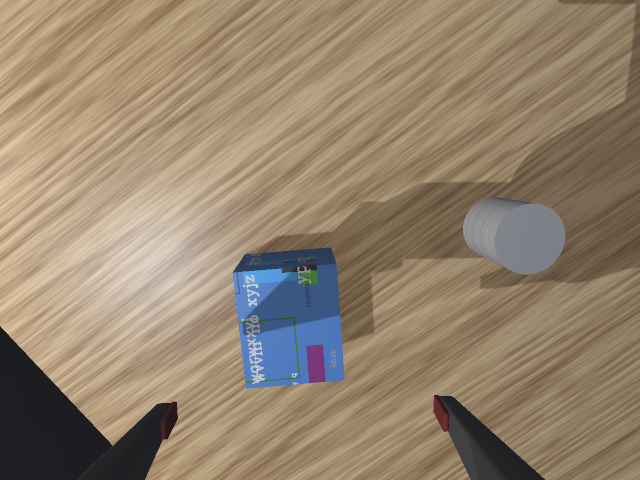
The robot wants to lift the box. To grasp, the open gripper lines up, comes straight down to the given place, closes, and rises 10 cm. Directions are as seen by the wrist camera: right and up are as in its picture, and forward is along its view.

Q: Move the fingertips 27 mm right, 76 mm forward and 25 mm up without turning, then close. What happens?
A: A finger hits the box on the way in.
